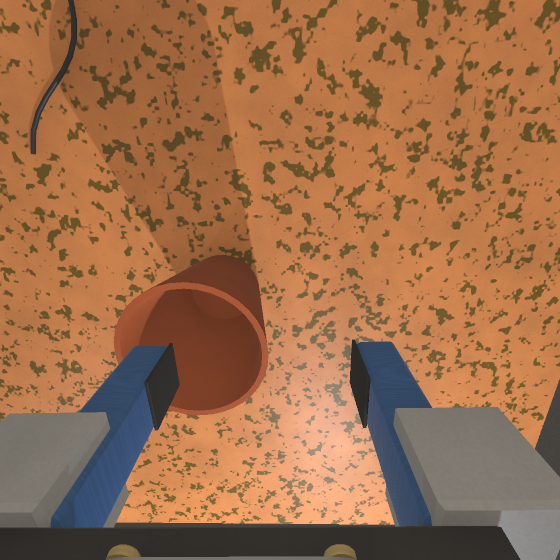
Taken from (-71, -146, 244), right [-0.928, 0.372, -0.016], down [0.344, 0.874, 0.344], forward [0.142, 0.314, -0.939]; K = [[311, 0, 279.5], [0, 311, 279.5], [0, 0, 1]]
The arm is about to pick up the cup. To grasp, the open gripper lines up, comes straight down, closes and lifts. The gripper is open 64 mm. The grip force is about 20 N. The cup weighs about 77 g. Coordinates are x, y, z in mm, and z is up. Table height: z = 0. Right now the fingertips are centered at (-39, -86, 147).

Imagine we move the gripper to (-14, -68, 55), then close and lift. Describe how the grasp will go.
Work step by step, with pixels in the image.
Open fingertips: (201, 314) and (296, 312)
Their height above the table: 55 mm
Way in: clear.
The fingers overlap it by 43 mm from their tips.
Width at the pads: 7 mm
Once gripped, the pads press on it about 15° from head-on.
Weight: about 77 g
Center of mass: (212, 312), 37 mm horizontally from the middle of where it's gripped
The pads can hold that.
Answer: It's held firmly, and lifts cleanly.

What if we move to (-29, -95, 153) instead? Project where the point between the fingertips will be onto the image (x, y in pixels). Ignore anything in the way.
(224, 360)

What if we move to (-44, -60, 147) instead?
(301, 409)

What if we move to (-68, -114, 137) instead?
(309, 256)

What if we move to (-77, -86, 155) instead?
(368, 341)

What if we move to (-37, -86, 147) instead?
(258, 364)

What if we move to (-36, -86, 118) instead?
(262, 326)

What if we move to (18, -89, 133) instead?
(141, 378)

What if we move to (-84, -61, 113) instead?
(376, 331)
